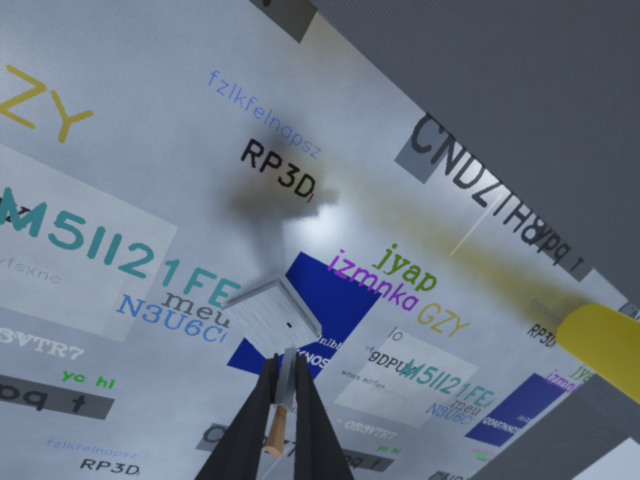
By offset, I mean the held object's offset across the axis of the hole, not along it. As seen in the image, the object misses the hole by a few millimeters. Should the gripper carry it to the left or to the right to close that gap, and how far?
To the left, 4.8 mm
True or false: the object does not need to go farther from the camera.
True
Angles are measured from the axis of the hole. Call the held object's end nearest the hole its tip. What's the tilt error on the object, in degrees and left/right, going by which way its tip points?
4° right
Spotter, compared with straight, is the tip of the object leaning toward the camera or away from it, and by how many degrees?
Toward the camera, 3°
